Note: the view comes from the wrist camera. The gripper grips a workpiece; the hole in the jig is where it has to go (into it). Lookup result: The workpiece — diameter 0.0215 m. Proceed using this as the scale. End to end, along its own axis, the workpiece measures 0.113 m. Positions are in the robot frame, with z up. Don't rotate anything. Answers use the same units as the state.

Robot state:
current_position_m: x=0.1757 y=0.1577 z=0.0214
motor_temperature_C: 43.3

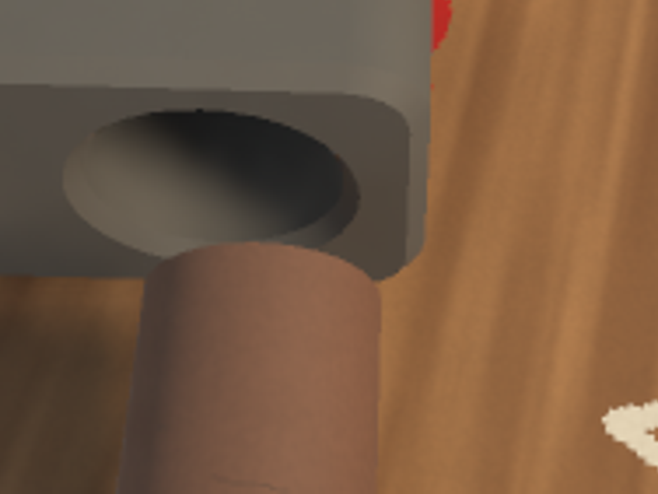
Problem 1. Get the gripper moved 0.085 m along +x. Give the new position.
x=0.2607 y=0.1577 z=0.0214

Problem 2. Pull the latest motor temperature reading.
43.3 C
